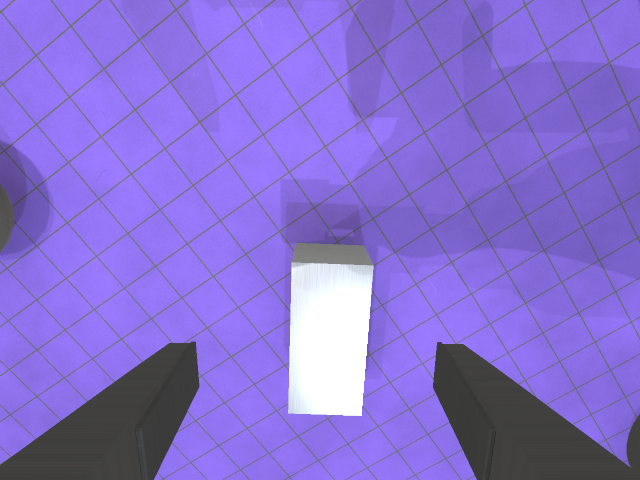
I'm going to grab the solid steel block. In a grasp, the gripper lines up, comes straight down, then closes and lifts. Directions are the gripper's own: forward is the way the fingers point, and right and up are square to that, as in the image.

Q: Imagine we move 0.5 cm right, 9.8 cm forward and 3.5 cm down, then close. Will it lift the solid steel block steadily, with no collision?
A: Yes

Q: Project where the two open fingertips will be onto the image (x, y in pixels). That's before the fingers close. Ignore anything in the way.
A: [268, 318] and [384, 319]

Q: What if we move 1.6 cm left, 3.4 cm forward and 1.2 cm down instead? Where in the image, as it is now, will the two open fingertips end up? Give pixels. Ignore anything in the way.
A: [187, 340] and [362, 340]

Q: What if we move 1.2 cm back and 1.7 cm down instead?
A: [187, 452] and [443, 452]

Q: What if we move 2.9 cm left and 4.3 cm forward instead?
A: [158, 299] and [326, 300]

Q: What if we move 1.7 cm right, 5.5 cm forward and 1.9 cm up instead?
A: [278, 245] and [438, 246]

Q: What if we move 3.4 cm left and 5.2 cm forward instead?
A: [154, 290] and [312, 291]

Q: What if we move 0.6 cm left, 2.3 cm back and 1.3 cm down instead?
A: [140, 475] and [433, 476]

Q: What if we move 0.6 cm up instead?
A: [196, 345] and [436, 346]

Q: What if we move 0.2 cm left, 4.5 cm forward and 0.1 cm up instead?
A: [229, 294] and [394, 295]
